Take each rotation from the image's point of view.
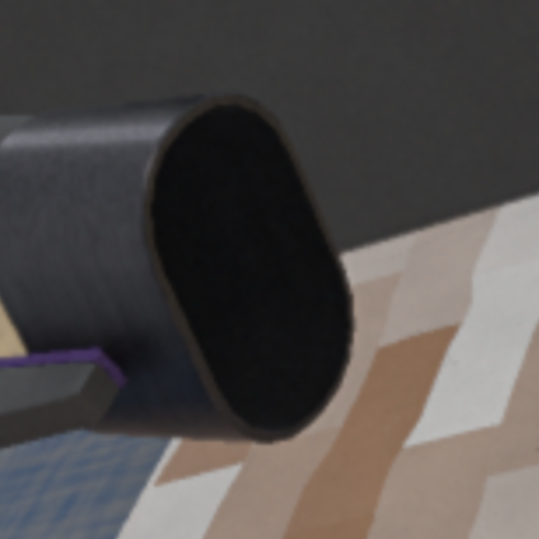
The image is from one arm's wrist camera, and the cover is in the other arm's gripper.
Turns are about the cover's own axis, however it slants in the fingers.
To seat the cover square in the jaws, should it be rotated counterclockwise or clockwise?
Counterclockwise
